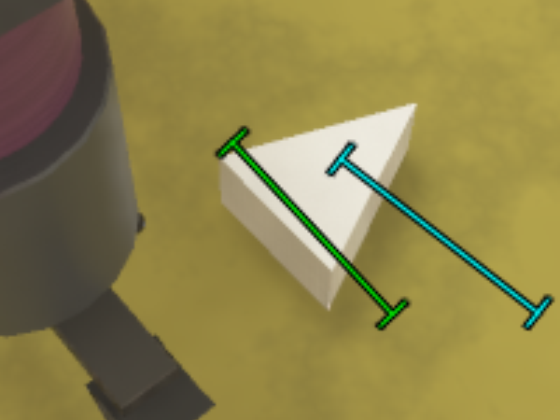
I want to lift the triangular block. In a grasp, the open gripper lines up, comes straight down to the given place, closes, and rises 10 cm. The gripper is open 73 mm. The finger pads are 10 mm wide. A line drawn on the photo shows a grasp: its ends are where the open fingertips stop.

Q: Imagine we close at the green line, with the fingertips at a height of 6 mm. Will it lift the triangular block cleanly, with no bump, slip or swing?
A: Yes.
